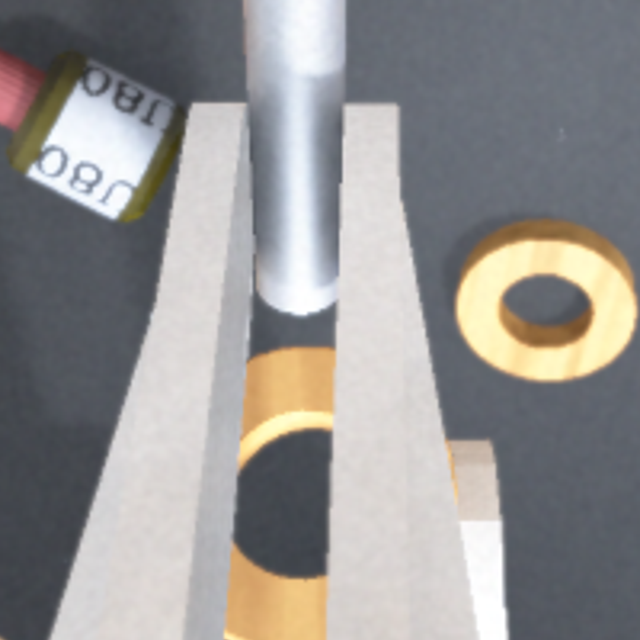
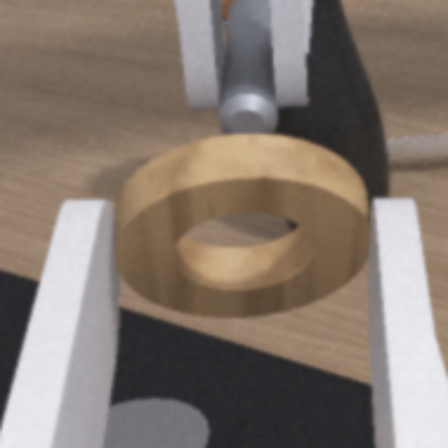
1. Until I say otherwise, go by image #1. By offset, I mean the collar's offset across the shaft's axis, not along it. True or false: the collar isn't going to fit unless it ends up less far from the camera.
False
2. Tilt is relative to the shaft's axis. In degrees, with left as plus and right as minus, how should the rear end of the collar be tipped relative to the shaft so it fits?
+5°
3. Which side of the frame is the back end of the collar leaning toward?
Right
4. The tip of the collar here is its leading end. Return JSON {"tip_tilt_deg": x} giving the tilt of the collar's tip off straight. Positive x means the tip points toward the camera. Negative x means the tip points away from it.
{"tip_tilt_deg": 25}
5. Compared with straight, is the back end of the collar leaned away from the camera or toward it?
Away from the camera
